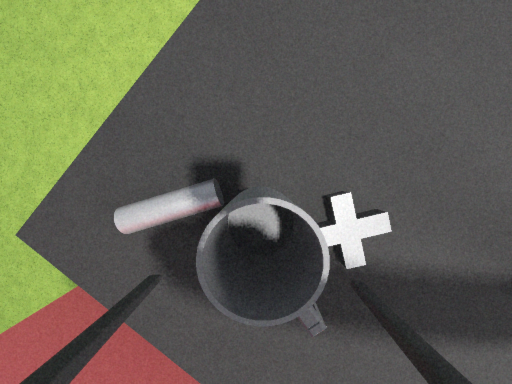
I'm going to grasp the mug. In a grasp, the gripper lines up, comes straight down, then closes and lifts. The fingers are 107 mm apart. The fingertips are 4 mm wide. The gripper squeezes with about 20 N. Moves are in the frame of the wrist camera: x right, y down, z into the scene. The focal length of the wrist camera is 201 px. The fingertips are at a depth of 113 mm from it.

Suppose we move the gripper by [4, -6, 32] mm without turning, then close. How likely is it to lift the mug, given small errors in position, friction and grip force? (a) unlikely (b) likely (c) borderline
b

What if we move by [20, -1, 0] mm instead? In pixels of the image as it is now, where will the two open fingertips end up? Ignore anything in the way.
[196, 276] and [386, 281]

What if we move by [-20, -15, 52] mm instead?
[166, 232] and [295, 236]

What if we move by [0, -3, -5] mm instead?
[156, 275] and [355, 281]

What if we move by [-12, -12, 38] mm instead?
[169, 240] and [311, 244]

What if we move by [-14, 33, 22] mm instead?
[156, 313] and [315, 318]

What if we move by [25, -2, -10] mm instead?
[200, 280] and [407, 287]

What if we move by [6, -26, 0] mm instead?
[171, 231] and [361, 236]

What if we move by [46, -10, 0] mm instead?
[243, 259] and [433, 264]
